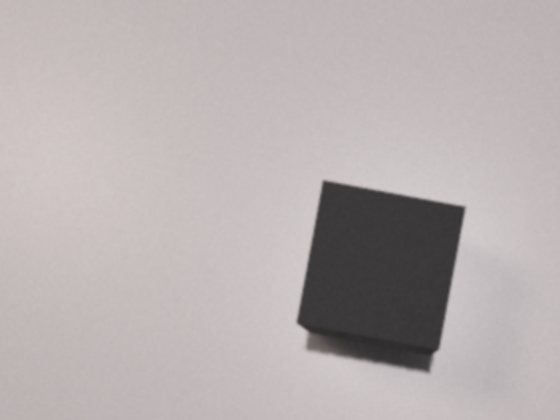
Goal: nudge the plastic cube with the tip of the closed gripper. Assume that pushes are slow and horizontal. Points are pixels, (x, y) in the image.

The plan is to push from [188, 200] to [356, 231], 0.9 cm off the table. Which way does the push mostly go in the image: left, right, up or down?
right

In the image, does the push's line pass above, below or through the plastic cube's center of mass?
Above it

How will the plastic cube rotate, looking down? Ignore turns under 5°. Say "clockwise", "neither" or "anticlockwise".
clockwise
